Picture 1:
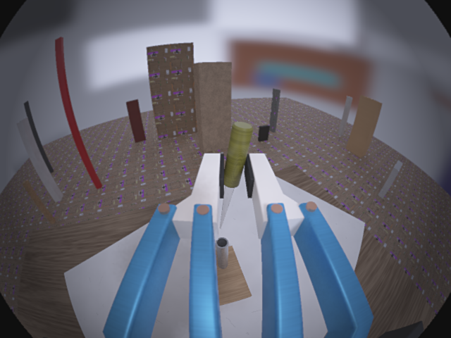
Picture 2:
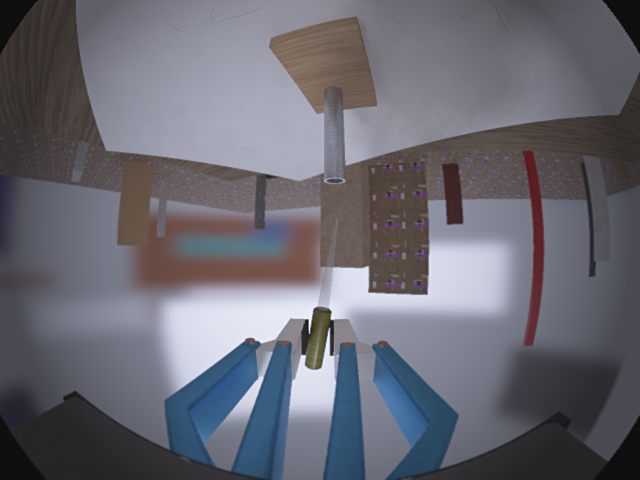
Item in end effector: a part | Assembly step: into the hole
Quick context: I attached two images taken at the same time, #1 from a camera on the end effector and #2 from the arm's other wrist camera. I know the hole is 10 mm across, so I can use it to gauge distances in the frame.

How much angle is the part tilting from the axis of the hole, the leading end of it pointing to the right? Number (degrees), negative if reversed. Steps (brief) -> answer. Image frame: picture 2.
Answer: Leading end at [336, 217]
50 mm back along its center line: [324, 301]
If it were straight, that would be at [336, 302]
The difference has a component of 12.3 px to the left
At about 1.69 px/mm, that's 12.3 / 1.69 = 7.3 mm
Its rear end leans asin(7.3 / 50) = 8° that way, so its leading end points to the right
Final answer: +8
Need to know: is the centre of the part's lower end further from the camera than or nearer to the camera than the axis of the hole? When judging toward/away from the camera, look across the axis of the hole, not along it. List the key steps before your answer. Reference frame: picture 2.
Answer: Picture 2: leading end at [336, 217], hole at [334, 180]
Picture 1: leading end at [220, 228], hole at [222, 242]
Let g be the gap along the axis, d the offset away from picture 2's camera, and s the offset to the right in picture 2
s ≈ 1.1 mm
In picture 2 it looks 21.4 mm out along the axis: 0.96 g + 0.28 d = 21.4
In picture 1 it looks 13.3 mm out along the axis: 0.47 g + 0.88 d + 0.01 s = 13.3
Solving: g = 21.2 mm, d = 3.8 mm
Final answer: further
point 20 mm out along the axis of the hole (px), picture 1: [221, 232]
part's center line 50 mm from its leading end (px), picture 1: [229, 188]
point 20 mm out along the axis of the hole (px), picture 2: [335, 214]
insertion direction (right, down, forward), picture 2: [0.01, -1.00, 0.05]
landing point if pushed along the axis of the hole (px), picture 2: [336, 182]
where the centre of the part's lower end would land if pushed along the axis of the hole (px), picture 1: [220, 239]
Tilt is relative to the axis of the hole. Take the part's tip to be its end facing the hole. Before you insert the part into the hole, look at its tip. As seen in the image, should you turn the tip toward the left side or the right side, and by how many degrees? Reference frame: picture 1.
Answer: The right side, 8 degrees
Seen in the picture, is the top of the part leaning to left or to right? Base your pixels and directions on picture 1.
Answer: right
